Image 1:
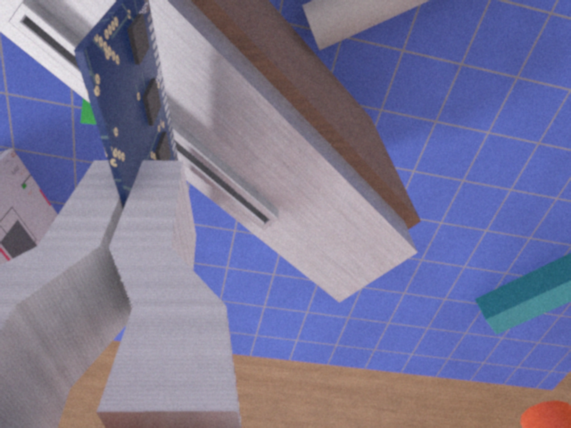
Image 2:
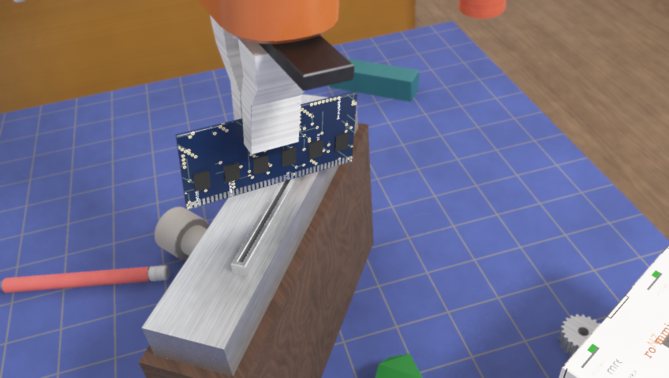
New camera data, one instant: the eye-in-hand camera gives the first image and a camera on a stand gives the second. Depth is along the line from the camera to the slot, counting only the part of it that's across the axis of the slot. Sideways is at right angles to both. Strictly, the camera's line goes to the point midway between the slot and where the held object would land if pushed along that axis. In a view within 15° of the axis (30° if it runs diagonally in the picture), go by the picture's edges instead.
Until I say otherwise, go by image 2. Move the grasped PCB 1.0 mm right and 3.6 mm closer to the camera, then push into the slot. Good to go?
No. Tilt the grasped PCB's rear end 7° left, pivoting on its leading end. Twist it 43° counterclockwise, as seen from its rear end. Then make that move, and slide it straight in.
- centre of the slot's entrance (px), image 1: [162, 135]
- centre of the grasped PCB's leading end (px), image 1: [172, 143]
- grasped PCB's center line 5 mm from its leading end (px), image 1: [169, 153]
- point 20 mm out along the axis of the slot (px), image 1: [147, 169]
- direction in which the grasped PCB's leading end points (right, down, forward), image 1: [-0.01, -0.67, 0.74]
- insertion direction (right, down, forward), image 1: [-0.04, -0.57, 0.82]
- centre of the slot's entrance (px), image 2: [278, 196]
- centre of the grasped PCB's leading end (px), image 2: [273, 183]
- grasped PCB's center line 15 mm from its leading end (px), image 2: [272, 158]
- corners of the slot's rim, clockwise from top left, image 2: [306, 144], [309, 145], [243, 259], [239, 258]
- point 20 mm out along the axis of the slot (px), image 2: [272, 164]
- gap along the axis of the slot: 5.3 mm
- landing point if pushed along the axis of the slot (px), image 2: [275, 191]
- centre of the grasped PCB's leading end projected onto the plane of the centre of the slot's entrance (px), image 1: [175, 135]
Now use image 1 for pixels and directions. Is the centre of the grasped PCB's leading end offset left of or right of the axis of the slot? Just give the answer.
right
